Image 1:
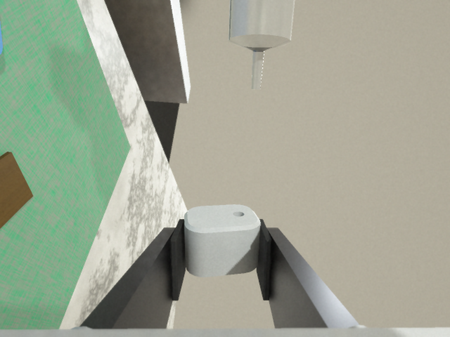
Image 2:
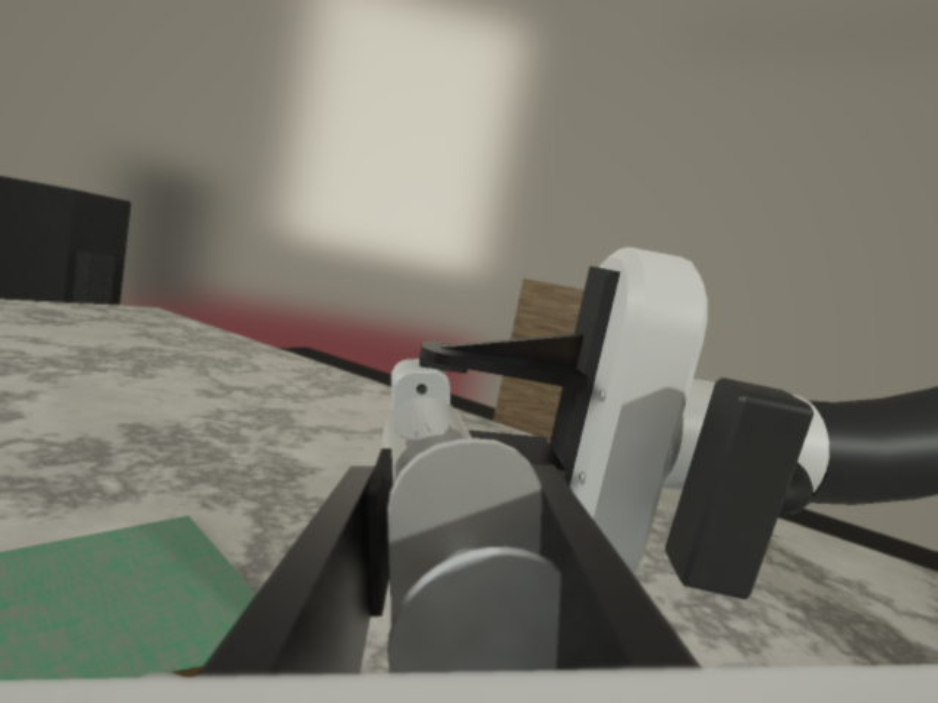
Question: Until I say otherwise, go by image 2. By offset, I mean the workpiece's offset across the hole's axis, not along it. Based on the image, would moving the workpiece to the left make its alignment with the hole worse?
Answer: Yes
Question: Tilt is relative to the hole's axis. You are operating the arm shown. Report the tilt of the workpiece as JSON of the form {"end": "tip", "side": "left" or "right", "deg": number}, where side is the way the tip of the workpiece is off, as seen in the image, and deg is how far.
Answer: {"end": "tip", "side": "left", "deg": 2}
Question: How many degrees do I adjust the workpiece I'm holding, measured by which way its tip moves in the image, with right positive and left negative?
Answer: 2°
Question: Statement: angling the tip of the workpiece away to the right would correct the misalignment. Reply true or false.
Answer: true
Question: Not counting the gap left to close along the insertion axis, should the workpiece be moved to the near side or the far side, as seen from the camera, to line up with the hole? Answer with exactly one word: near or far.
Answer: far
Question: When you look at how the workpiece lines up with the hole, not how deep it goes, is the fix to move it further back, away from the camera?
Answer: Yes
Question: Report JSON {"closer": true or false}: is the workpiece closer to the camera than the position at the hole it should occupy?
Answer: {"closer": true}
